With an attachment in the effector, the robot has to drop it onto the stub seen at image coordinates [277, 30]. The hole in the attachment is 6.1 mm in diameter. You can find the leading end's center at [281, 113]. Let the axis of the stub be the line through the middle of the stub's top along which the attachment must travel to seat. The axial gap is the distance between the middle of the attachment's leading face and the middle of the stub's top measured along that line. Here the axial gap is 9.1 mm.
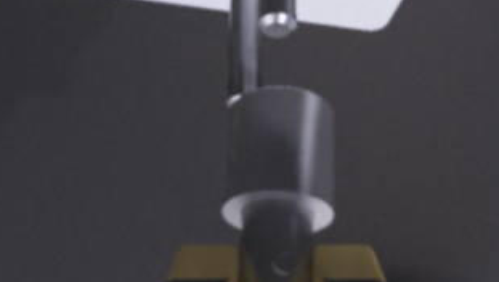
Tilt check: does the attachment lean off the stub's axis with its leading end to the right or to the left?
right
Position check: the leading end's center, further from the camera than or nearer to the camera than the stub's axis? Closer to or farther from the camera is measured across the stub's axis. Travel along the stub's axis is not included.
further
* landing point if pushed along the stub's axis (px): [281, 62]
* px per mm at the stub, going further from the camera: 3.9
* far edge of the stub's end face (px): [277, 37]
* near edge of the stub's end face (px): [277, 22]
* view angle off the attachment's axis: 60 deg
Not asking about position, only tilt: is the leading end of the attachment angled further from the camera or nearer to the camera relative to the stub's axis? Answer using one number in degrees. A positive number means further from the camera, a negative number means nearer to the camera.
0
